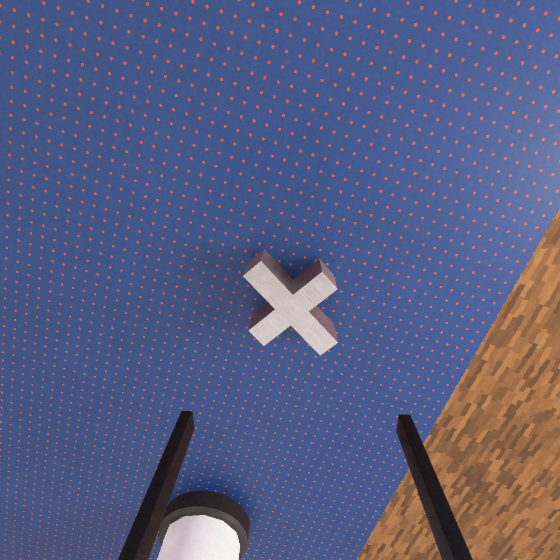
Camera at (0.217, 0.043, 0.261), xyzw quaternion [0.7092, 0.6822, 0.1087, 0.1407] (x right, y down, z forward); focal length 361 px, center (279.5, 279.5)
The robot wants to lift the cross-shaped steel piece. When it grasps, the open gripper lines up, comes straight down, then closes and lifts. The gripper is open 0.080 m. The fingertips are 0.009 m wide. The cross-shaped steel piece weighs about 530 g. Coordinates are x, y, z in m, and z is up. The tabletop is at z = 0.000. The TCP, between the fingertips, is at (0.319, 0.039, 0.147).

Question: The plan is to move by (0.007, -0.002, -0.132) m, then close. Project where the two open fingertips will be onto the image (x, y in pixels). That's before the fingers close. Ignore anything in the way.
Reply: (238, 301) and (345, 302)

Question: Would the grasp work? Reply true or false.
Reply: true

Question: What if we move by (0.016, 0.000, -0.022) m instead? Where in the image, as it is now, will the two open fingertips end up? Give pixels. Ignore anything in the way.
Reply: (210, 413) and (382, 416)

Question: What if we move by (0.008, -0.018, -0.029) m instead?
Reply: (174, 390) and (340, 392)

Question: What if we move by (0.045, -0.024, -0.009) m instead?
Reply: (160, 484) and (332, 488)

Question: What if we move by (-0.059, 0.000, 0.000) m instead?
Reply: (171, 280) and (408, 280)

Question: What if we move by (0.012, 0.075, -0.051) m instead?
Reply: (360, 367) and (514, 369)

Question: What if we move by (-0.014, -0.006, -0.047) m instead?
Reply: (202, 330) and (360, 331)

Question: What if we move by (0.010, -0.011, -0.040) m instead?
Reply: (194, 380) and (351, 382)

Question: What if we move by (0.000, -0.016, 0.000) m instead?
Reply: (154, 419) and (355, 422)
